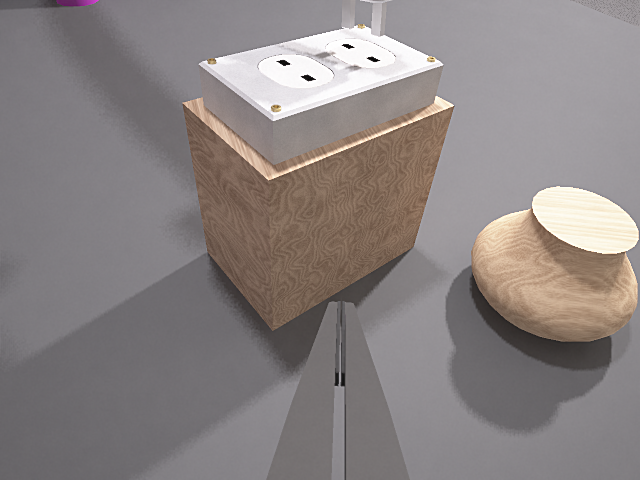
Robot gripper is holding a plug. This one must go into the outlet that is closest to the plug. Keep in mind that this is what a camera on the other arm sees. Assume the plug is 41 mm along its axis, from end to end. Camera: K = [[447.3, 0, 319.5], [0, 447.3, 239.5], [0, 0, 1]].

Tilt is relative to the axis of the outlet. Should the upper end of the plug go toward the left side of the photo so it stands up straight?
No
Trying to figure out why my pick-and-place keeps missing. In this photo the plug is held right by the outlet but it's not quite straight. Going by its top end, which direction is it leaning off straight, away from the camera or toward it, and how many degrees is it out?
Away from the camera, 4°
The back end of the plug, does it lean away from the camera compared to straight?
Yes
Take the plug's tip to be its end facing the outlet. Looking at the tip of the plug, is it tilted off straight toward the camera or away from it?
Toward
